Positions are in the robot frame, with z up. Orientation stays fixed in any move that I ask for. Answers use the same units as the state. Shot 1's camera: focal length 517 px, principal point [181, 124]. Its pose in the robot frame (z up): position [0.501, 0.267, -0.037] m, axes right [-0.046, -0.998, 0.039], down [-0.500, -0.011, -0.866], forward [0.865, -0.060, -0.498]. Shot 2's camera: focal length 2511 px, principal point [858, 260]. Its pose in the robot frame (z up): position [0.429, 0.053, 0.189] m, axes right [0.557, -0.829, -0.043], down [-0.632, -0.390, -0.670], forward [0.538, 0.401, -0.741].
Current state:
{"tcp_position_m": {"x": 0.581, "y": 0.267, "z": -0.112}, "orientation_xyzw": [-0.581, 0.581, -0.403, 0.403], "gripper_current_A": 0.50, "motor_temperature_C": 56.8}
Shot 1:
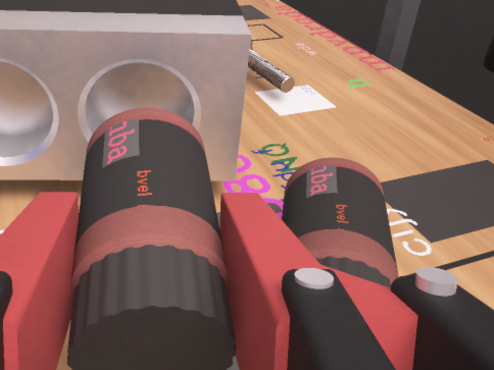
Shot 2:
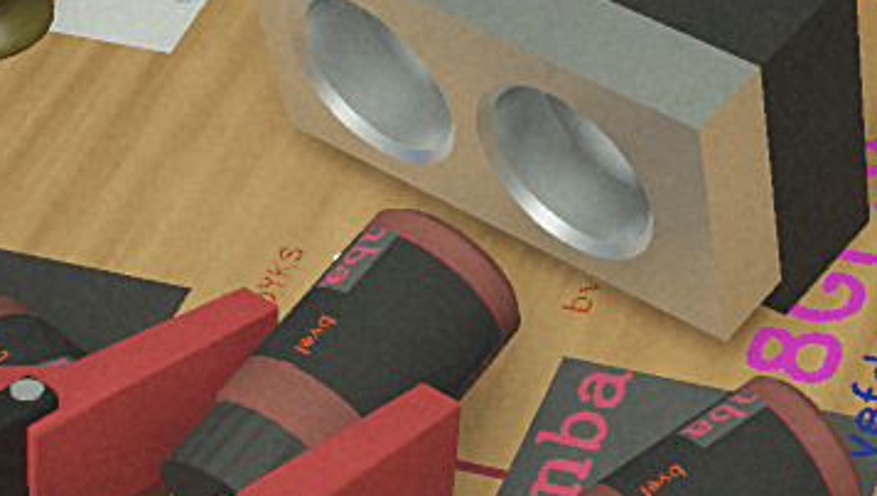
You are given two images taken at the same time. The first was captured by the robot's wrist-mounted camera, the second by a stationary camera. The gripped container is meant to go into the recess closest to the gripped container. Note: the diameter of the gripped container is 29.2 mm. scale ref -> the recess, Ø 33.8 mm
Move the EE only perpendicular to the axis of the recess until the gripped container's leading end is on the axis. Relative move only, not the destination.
{"x": 0.000, "y": 0.002, "z": -0.006}
